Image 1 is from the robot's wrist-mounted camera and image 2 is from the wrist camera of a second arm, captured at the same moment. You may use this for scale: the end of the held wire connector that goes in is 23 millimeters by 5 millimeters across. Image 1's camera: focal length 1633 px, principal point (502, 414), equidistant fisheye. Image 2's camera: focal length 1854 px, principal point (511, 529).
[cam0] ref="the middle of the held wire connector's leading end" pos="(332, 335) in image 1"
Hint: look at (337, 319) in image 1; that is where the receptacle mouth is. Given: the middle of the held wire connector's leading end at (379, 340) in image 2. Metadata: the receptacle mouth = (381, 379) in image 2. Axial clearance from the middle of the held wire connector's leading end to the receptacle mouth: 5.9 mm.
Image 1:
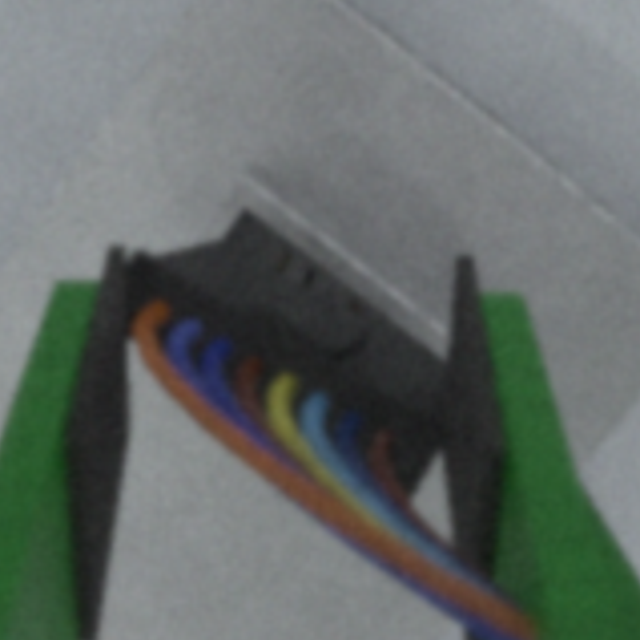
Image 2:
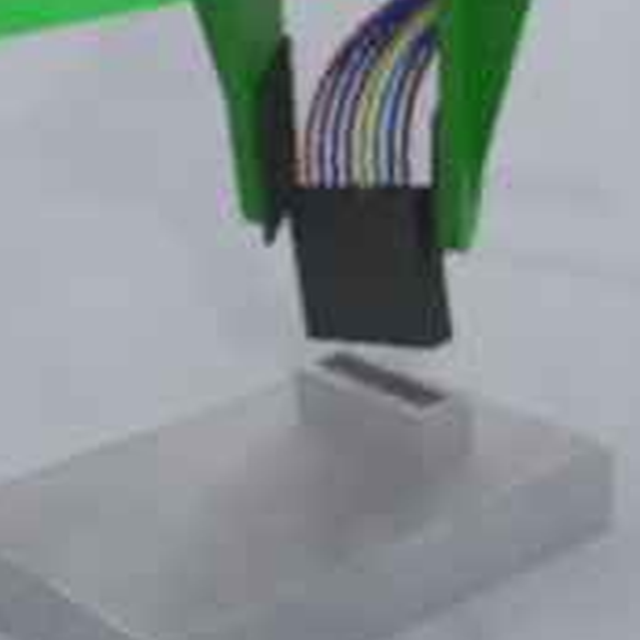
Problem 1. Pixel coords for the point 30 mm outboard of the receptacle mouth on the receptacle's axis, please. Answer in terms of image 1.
(307, 416)
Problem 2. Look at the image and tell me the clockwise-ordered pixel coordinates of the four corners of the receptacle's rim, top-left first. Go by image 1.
(245, 206), (469, 379), (428, 430), (205, 259)
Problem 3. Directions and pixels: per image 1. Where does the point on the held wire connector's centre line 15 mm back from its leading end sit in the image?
(292, 361)
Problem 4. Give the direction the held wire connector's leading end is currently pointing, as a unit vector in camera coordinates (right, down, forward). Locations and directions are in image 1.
[0.09, -0.17, 0.98]
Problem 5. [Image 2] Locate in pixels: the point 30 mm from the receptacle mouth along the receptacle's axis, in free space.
(372, 173)
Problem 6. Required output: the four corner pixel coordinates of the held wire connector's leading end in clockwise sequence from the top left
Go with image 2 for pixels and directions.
(307, 340), (329, 331), (454, 340), (432, 351)
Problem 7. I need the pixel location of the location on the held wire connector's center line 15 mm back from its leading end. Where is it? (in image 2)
(364, 236)
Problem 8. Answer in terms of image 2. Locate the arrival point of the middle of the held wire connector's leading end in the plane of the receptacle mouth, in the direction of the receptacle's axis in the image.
(380, 379)
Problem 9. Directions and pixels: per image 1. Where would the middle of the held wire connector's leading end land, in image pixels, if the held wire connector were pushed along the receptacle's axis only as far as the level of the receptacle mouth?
(337, 319)
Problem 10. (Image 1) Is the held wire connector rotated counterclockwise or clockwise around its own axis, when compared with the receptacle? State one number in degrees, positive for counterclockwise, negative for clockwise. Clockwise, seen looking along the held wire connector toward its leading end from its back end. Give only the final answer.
10
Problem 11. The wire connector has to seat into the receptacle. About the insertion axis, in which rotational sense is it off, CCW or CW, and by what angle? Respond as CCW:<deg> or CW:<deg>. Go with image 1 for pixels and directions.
CCW:10
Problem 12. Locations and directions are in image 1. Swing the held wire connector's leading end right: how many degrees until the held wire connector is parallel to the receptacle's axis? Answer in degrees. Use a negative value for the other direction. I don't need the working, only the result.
-7
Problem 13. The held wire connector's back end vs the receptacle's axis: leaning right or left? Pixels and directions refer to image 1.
left
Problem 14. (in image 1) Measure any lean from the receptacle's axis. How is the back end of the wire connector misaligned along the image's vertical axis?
Tilted up
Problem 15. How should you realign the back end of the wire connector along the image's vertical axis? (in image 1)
Tilt it down
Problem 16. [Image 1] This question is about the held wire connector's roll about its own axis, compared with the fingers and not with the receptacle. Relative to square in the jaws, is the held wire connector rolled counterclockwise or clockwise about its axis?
clockwise
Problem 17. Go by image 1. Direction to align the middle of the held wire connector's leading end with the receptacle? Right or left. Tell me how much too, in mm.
0.0 mm
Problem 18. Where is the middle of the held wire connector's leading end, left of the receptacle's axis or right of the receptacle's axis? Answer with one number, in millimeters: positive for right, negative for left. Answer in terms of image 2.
0.0
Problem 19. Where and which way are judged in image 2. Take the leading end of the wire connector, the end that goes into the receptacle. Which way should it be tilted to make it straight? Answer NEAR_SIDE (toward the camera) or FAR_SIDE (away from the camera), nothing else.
FAR_SIDE
